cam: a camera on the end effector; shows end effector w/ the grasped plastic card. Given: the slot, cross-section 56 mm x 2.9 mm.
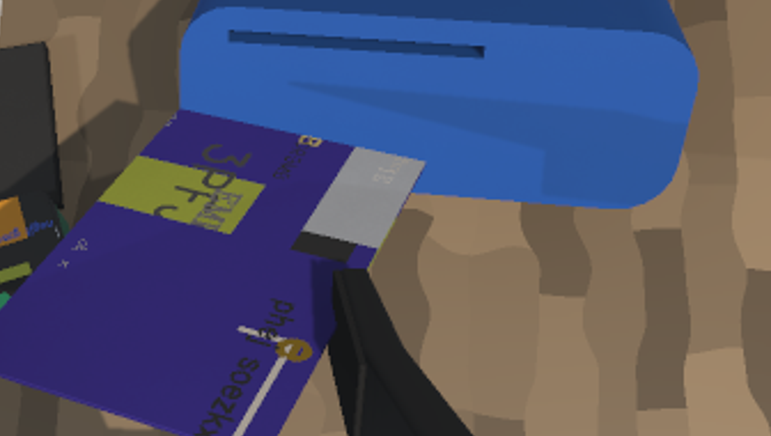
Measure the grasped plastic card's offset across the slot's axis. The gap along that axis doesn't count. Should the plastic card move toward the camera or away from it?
toward
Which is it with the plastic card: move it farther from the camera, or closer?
Move it closer to the camera, 10.2 mm.
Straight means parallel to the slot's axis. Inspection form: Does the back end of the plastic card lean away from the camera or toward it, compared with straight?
The back end leans 6° away from the camera.
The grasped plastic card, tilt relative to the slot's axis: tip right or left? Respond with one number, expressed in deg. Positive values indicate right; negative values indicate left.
+15
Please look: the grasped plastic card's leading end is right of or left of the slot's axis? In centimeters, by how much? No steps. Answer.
Left, 0.85 cm
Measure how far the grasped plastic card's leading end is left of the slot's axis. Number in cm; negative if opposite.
+0.85
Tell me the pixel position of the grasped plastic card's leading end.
[298, 135]
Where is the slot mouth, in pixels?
[354, 44]
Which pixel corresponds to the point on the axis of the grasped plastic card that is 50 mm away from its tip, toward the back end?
[197, 275]
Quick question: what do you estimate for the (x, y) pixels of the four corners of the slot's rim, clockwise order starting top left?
[228, 30], [485, 46], [483, 58], [228, 42]
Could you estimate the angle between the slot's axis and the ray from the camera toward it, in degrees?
23°
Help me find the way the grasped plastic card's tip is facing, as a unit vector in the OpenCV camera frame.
[0.42, -0.56, 0.71]
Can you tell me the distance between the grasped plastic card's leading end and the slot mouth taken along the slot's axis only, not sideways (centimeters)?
2.74 cm
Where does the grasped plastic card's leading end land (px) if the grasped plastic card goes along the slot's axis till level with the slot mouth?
[309, 80]
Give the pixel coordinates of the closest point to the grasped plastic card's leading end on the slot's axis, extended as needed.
[347, 97]
